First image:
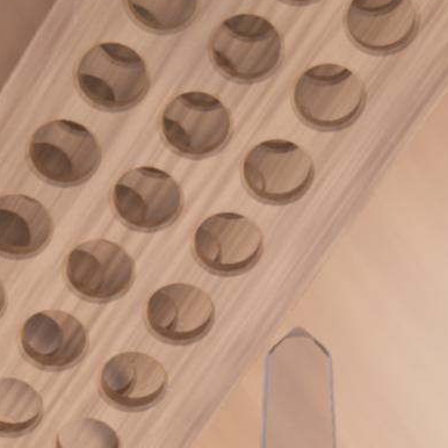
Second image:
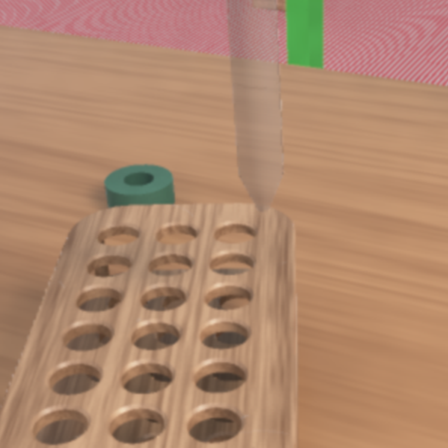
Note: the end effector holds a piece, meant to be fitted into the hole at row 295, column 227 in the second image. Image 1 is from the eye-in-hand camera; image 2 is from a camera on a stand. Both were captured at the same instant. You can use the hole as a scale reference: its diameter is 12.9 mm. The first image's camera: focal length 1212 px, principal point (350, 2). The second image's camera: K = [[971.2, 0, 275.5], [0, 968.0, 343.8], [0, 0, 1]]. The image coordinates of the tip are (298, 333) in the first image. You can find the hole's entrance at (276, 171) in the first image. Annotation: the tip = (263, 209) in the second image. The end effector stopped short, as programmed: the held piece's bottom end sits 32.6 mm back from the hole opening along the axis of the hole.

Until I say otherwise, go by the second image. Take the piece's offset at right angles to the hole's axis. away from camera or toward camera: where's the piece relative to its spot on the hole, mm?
toward camera, 11.5 mm
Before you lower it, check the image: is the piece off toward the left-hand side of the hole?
No
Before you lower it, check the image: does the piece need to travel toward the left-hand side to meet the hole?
Yes
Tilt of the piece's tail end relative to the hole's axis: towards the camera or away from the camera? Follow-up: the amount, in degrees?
away, 1°
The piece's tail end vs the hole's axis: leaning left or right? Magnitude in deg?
left, 1°
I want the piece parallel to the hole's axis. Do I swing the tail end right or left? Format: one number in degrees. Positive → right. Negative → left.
1
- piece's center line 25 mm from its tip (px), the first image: (298, 422)
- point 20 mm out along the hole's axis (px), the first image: (275, 219)
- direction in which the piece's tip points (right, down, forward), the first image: [-0.04, -0.27, 0.96]
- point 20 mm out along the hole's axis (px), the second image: (223, 233)
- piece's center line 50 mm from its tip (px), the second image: (251, 6)
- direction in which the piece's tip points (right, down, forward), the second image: [0.04, 0.82, 0.58]
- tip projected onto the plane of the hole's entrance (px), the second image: (267, 316)
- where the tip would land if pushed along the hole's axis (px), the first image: (297, 242)
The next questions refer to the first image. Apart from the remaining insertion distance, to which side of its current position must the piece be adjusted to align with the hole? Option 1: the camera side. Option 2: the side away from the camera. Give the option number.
1
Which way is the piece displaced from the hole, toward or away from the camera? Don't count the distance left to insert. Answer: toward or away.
away
